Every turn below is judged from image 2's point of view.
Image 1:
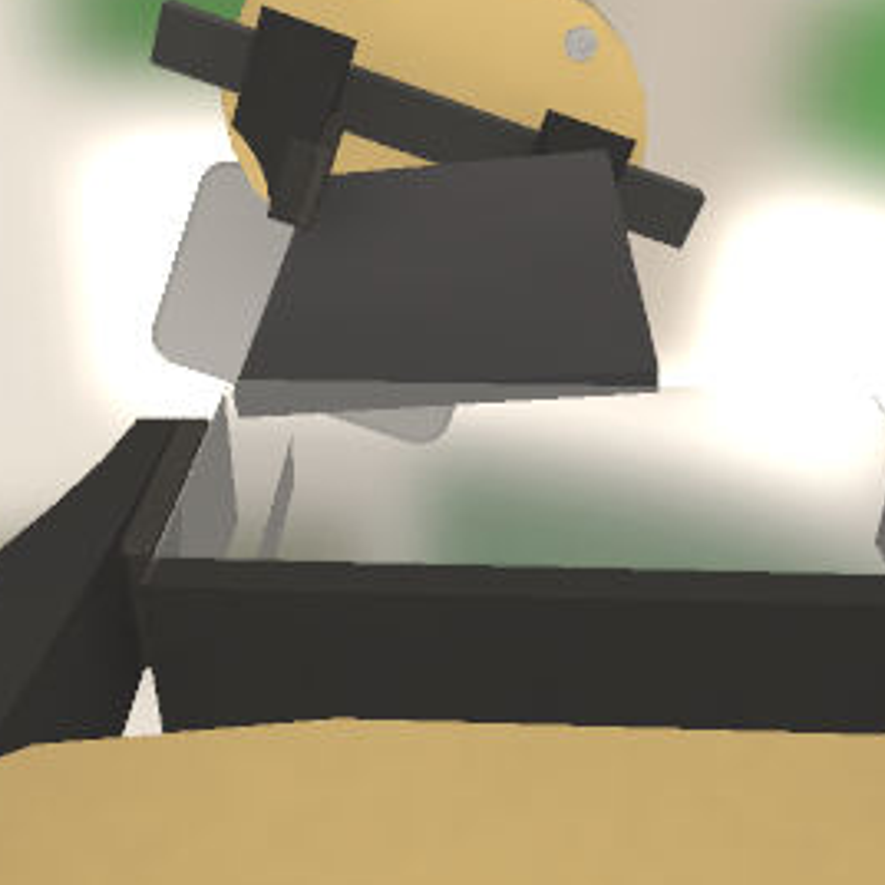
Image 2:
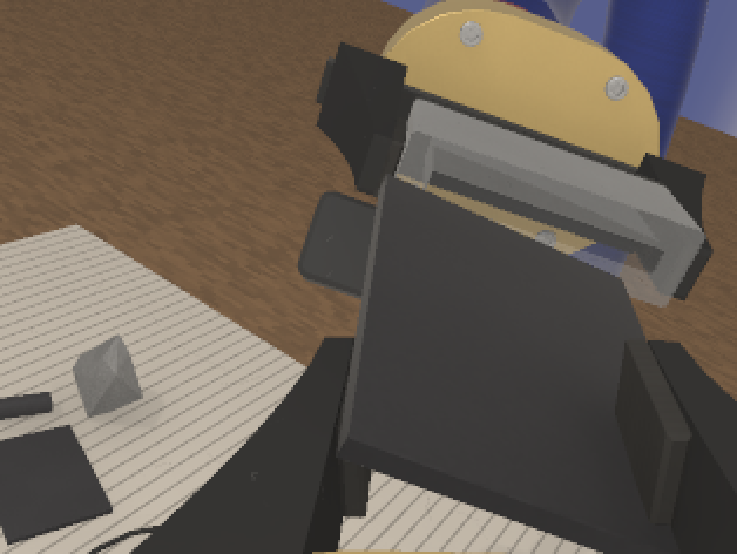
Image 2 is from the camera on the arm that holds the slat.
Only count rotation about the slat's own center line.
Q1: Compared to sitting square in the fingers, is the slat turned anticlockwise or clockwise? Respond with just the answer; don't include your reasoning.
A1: clockwise

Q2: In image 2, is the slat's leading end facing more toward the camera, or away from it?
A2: away

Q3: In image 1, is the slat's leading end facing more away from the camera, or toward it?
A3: toward

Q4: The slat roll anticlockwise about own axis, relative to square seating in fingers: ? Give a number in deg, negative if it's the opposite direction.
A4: -25
